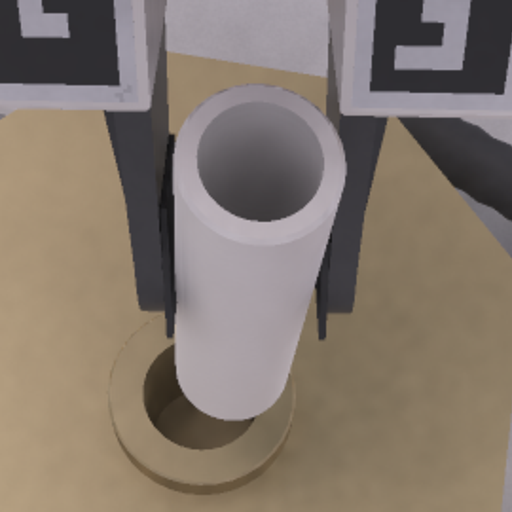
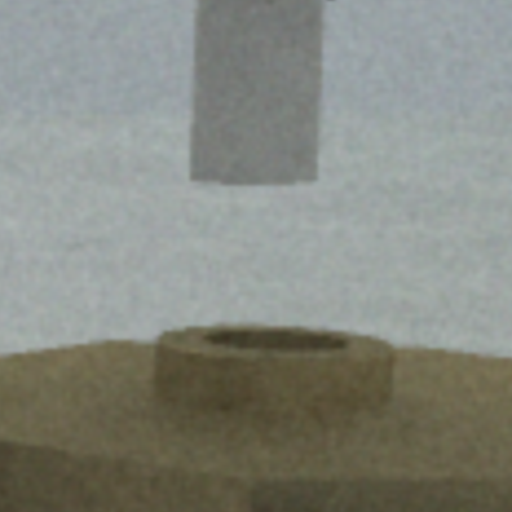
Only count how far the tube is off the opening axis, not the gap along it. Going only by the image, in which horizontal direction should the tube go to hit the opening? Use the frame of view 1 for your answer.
Leftward
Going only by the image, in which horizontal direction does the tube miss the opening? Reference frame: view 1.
Rightward
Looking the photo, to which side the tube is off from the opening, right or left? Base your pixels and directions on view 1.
Right
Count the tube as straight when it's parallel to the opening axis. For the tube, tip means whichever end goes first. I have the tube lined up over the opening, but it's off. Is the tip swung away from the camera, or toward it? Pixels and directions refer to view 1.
Away from the camera.
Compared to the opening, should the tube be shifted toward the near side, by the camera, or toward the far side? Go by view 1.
Toward the far side, 2.8 mm.
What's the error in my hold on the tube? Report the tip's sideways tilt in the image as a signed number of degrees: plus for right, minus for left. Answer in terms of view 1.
-2°
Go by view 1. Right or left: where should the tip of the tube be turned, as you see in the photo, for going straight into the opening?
right
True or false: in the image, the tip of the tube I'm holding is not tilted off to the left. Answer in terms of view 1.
False
